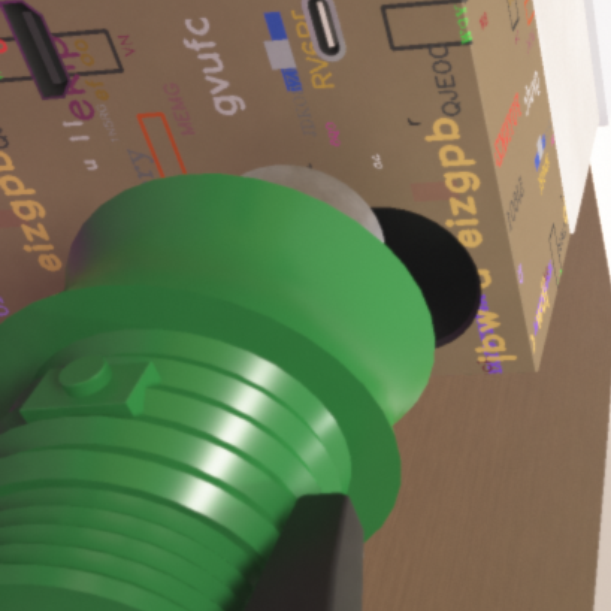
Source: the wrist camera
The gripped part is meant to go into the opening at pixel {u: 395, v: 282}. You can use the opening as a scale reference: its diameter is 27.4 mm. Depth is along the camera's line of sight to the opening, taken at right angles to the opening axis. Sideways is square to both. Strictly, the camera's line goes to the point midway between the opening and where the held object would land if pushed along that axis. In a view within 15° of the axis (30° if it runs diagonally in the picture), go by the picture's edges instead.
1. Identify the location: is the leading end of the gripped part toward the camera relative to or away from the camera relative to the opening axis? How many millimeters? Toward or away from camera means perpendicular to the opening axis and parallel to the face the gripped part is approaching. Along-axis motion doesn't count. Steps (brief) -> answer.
Tip at [302, 233], opening at [395, 282]
Gap along the axis ≈ 8.4 mm
Pushed straight in, it lands at [320, 206]
Its miss has a component of 31.4 px toward the camera
Scale that way ≈ 4.9 px/mm
Offset = 31.4 / 4.9 = 6.4 mm
Answer: toward, 6.4 mm

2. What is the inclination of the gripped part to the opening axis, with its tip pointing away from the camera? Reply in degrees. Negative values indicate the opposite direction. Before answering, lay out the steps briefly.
If it were straight, the gripped part would be seen about 38° from end-on
It's seen about 39° from end-on
Its tail end leans 39 - 38 = 1° away from the camera, so its tip points toward the camera
Answer: -1

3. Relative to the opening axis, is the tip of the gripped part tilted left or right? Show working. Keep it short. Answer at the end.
Tip at [302, 233]
50 mm back along its center line: [173, 485]
If it were straight, that would be at [143, 462]
The difference has a component of 37.4 px right
At about 9.4 px/mm, that's 37.4 / 9.4 = 4.0 mm
Its tail end leans asin(4.0 / 50) = 5° that way, so its tip points left
Answer: left
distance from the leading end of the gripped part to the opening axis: 17.7 mm
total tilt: 5°
